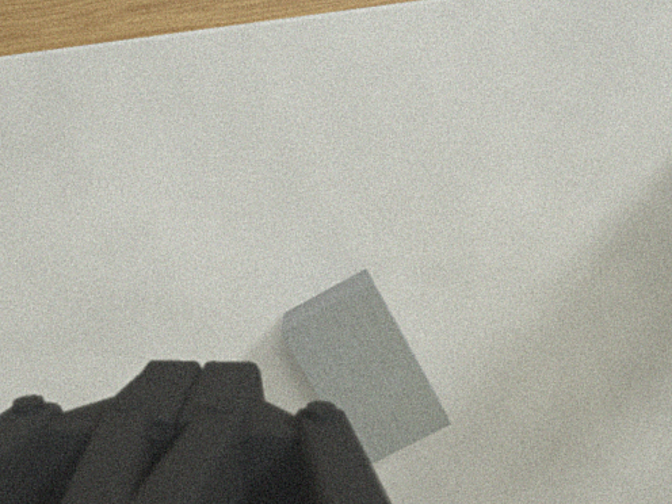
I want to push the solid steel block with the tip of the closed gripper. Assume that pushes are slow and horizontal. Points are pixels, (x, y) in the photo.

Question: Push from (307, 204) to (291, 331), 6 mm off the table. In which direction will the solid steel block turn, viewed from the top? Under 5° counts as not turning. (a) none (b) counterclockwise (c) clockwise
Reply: b
